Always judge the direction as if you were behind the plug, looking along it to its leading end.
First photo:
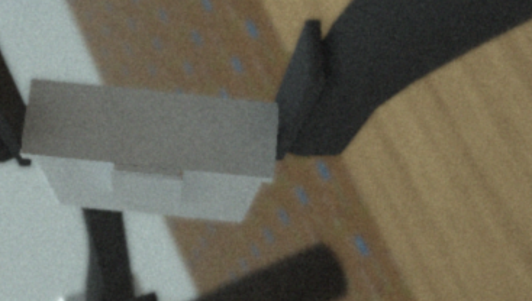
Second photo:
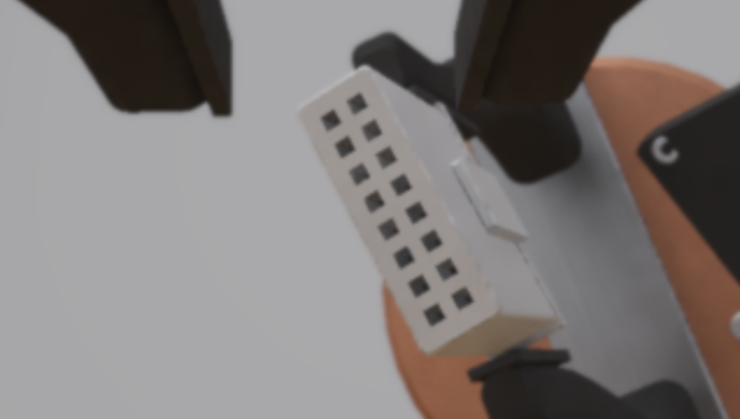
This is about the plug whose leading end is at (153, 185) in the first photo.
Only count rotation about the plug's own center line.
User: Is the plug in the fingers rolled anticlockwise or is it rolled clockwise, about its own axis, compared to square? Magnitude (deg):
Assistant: 7° clockwise
